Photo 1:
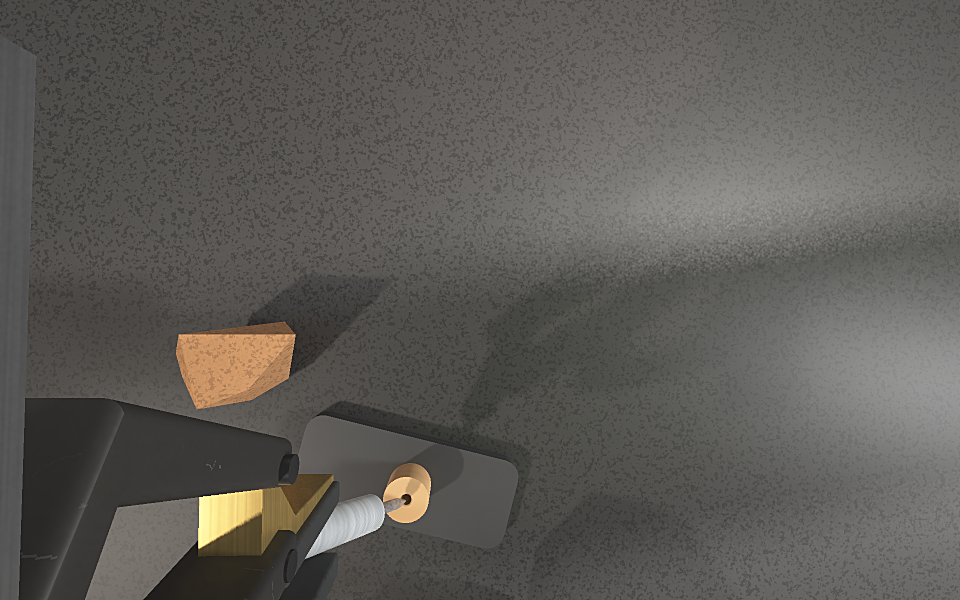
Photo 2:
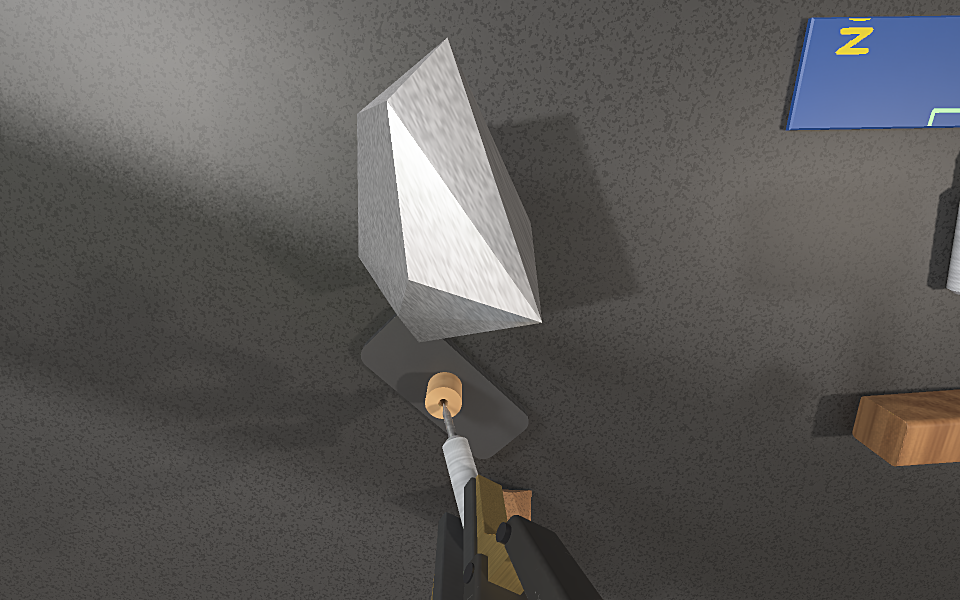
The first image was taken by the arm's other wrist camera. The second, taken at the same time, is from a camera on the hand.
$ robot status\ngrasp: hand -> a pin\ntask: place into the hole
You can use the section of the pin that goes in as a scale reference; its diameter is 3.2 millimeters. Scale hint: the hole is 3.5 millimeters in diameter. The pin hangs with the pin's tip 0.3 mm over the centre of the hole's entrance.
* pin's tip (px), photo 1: [405, 500]
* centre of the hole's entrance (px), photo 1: [405, 499]
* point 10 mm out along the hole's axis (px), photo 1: [401, 515]
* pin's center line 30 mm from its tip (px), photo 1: [340, 522]
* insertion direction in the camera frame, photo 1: [-0.04, 0.02, 1.00]
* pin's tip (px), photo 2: [443, 403]
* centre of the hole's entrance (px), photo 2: [443, 403]
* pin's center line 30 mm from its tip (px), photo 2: [464, 476]
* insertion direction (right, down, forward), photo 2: [-0.01, -0.32, 0.95]
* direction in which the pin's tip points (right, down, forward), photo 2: [-0.29, -0.67, 0.69]
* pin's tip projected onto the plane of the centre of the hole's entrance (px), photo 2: [443, 403]
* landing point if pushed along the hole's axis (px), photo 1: [405, 500]
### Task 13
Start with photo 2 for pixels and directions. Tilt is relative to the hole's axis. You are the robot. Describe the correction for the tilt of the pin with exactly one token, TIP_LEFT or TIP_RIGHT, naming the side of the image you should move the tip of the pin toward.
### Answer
TIP_RIGHT
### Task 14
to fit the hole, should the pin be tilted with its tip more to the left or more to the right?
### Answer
right
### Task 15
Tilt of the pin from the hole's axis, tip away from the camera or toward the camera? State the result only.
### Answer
toward
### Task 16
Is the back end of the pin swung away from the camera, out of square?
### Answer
Yes
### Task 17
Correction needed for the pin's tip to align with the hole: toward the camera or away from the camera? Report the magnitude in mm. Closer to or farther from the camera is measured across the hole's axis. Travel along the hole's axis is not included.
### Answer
0.0 mm
